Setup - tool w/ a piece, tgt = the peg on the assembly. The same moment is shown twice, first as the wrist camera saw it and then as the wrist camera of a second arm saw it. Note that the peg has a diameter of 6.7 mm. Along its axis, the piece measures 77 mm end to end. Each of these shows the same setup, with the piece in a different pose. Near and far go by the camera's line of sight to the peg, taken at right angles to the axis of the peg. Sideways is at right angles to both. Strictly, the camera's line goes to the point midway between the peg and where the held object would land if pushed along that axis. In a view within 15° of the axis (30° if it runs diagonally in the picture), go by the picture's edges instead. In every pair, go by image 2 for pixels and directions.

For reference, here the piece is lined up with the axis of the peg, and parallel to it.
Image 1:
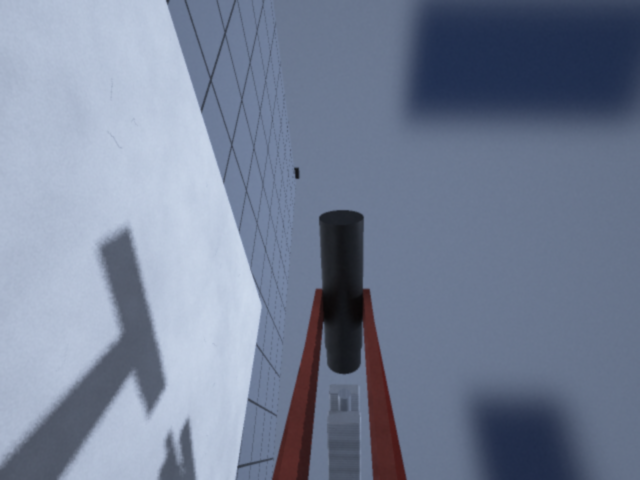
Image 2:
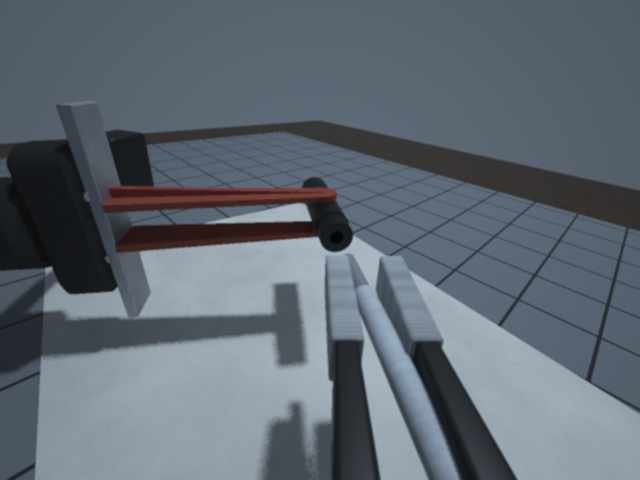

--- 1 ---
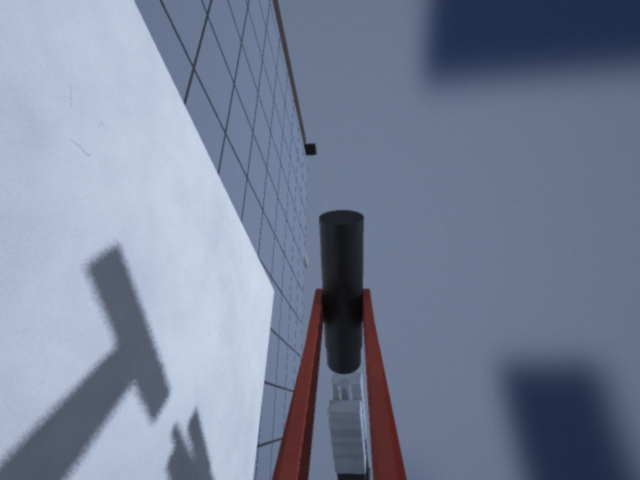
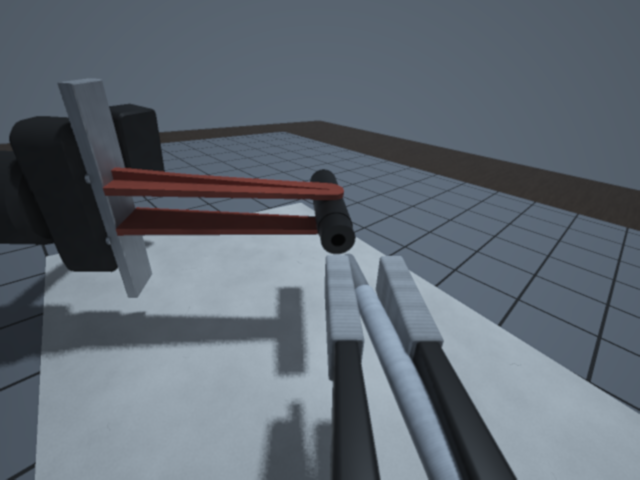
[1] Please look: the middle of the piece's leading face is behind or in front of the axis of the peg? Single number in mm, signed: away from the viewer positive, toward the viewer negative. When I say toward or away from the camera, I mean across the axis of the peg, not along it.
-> -1.5
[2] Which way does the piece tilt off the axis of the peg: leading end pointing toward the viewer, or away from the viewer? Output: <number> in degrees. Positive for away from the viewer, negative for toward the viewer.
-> 2
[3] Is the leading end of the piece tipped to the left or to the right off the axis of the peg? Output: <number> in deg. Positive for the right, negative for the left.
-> -6

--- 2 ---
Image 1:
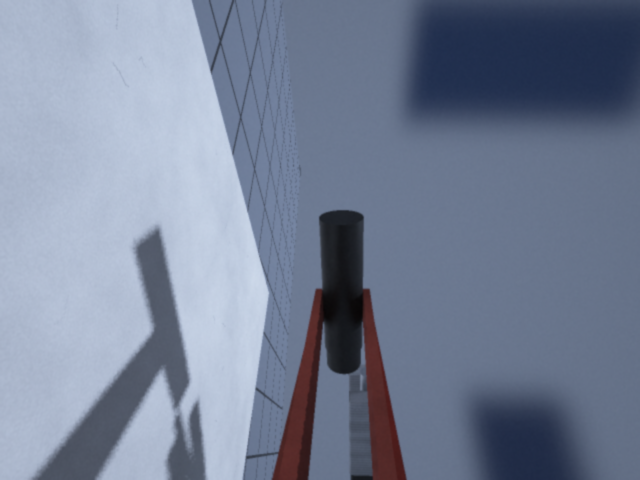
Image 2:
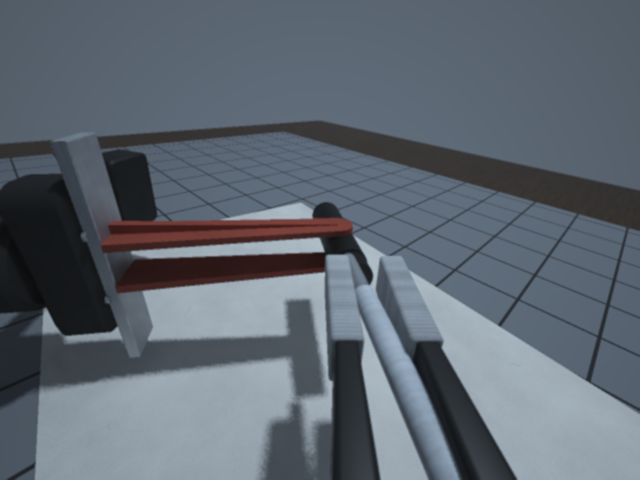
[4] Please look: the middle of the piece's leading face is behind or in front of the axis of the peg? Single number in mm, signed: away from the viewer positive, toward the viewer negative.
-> 12.4
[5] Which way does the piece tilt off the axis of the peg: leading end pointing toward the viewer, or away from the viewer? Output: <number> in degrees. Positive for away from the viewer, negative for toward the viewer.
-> 0
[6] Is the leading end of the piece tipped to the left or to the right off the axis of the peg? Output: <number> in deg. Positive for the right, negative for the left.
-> 0

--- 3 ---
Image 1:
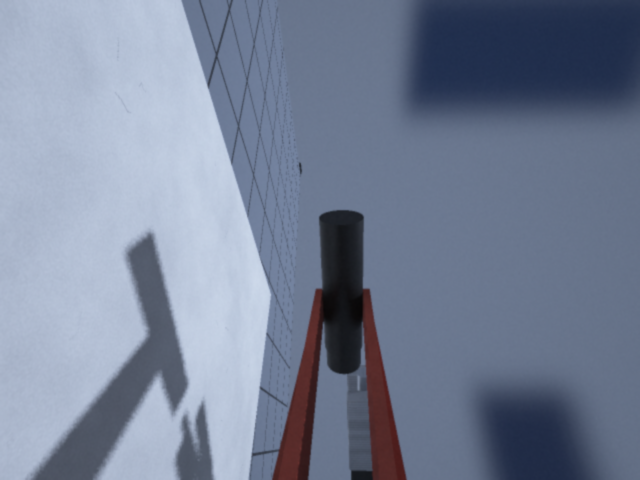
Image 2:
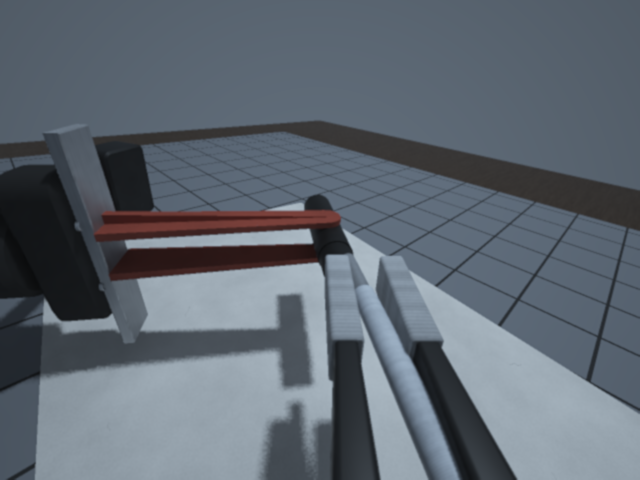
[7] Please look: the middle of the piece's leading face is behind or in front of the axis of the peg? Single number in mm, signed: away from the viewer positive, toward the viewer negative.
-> 8.7
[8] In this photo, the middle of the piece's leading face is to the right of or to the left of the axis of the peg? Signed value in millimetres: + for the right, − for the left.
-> -4.6
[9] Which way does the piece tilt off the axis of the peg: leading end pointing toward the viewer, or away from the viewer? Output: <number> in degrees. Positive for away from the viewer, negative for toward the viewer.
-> 1
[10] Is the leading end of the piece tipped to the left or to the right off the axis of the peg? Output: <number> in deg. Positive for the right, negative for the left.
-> -1

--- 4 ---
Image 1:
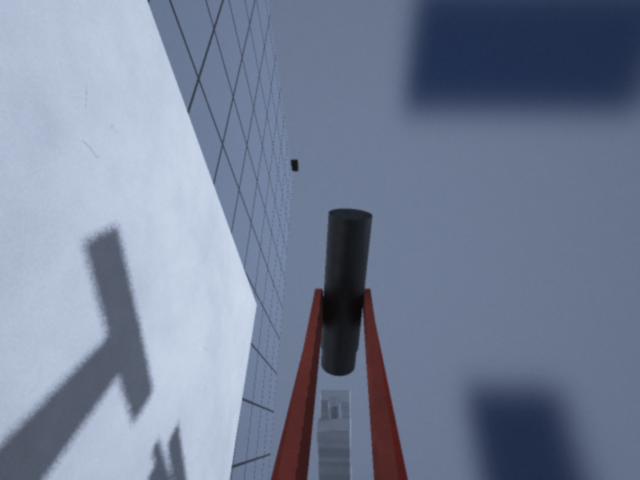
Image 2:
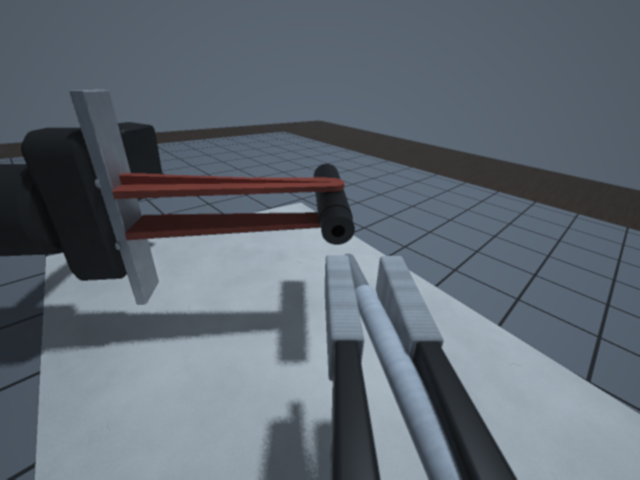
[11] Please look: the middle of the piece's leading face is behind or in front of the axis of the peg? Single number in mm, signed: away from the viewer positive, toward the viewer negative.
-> -1.5
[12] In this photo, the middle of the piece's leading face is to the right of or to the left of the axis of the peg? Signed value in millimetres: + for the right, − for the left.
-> 2.1
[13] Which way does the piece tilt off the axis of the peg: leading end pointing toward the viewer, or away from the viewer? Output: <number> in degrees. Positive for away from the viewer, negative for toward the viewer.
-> 2
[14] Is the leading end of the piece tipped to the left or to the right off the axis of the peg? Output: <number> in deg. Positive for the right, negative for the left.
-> -7
